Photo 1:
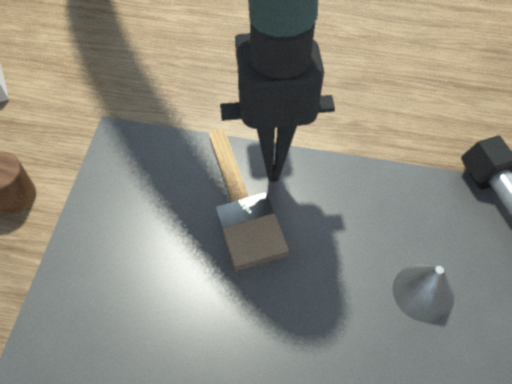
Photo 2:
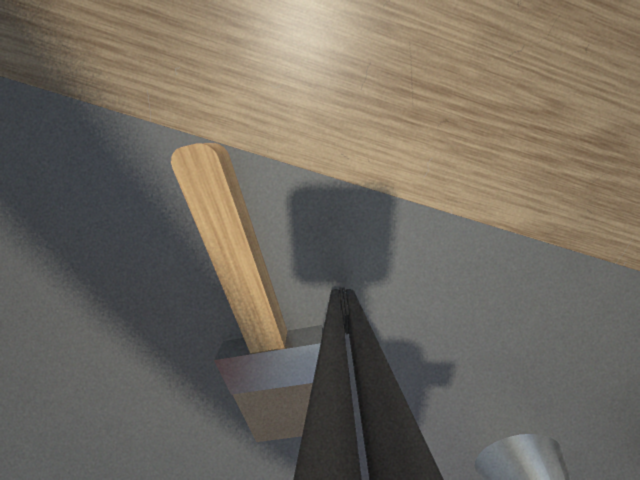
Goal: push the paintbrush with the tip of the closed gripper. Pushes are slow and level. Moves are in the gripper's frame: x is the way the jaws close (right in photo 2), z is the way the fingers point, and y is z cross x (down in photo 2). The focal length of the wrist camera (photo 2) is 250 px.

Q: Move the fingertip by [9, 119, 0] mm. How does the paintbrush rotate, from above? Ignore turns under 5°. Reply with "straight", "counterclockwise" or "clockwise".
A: straight

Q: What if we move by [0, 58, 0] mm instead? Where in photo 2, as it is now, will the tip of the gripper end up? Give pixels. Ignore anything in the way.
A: [338, 380]
